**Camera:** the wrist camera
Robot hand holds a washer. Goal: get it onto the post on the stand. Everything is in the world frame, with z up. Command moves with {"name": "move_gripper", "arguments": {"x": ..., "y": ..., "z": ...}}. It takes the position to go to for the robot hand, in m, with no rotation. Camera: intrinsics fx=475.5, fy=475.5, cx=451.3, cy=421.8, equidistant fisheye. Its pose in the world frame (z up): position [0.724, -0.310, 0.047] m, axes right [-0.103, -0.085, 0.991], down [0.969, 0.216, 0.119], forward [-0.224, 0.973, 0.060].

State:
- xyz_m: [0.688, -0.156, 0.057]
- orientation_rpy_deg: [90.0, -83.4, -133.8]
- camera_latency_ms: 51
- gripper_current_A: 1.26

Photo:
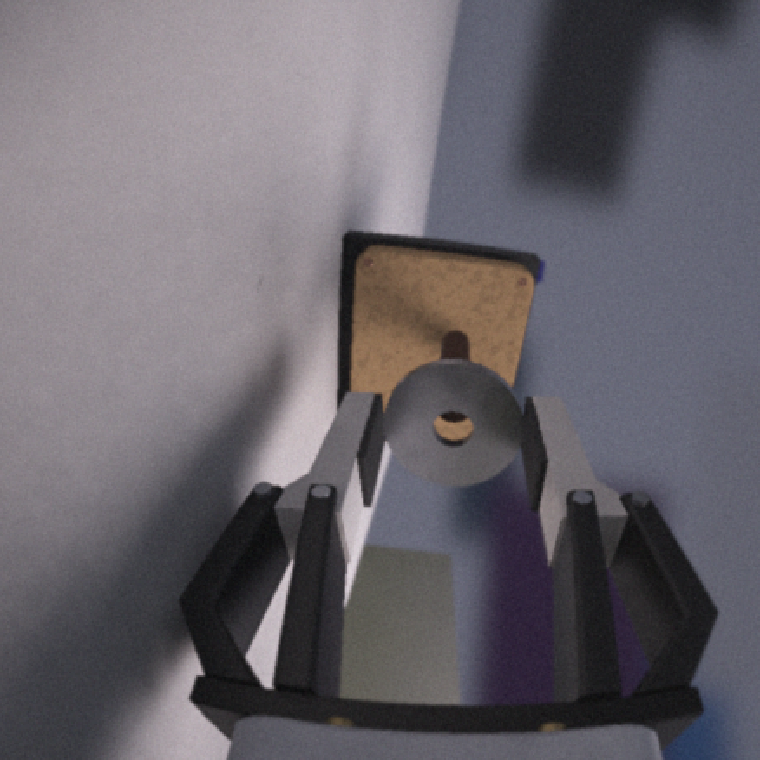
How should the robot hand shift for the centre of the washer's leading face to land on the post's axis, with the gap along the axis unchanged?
{"name": "move_gripper", "arguments": {"x": 0.688, "y": -0.156, "z": 0.057}}
